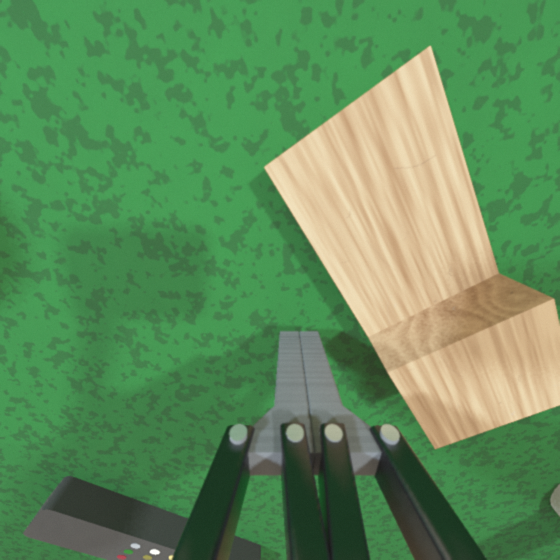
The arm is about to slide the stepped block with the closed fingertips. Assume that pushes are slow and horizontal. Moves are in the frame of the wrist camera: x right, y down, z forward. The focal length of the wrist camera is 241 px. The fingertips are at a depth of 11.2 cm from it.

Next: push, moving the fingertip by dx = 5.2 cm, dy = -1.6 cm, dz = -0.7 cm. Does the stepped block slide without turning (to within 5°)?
Yes
